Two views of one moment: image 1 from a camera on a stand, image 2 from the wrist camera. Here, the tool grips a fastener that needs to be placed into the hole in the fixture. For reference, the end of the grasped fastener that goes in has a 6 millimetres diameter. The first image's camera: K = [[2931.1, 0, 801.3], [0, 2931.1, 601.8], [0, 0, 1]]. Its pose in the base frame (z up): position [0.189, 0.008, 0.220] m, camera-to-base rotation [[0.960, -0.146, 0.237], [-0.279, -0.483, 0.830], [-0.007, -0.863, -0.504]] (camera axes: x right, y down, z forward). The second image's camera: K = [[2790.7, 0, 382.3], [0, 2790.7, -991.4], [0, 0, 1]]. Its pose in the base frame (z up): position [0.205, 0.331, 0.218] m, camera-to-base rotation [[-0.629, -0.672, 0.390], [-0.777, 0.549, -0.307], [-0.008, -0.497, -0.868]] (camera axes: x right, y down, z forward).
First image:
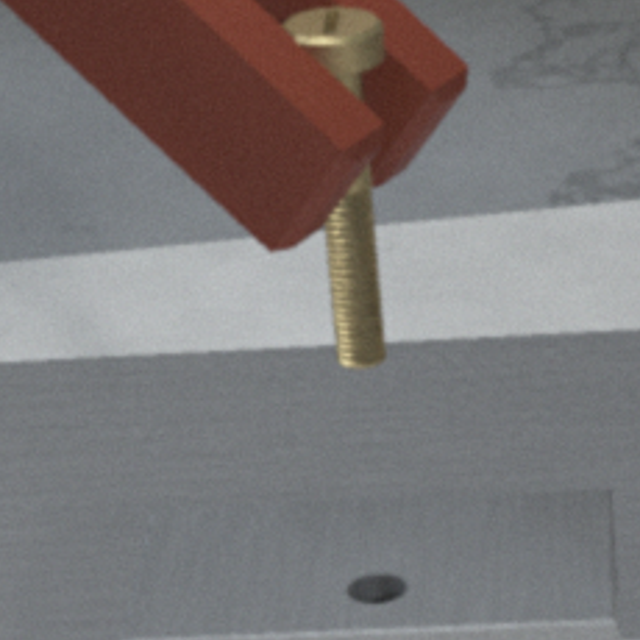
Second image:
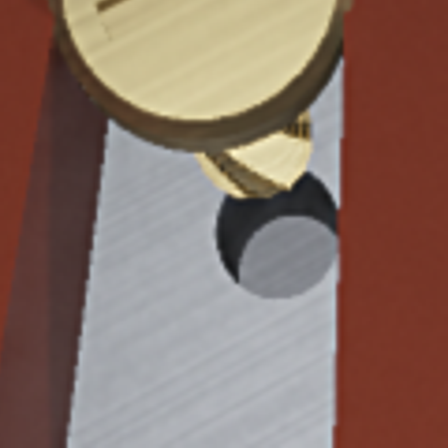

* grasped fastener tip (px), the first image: (361, 358)
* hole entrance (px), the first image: (377, 588)
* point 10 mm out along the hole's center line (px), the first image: (370, 518)
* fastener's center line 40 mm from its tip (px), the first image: (332, 33)
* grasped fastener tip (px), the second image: (254, 136)
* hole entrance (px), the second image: (278, 230)
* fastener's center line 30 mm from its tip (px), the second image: (218, 27)
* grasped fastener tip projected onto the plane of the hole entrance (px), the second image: (279, 214)
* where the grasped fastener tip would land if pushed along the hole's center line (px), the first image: (383, 590)

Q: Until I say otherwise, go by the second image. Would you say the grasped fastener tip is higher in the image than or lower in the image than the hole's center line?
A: higher

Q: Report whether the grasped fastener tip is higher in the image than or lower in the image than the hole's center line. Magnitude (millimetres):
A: higher, 0.9 mm

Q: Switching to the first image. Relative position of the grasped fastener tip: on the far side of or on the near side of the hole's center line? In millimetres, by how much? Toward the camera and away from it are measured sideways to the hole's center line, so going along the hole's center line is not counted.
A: near side, 0.5 mm

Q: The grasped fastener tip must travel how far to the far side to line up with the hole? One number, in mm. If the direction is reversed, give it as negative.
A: 0.5
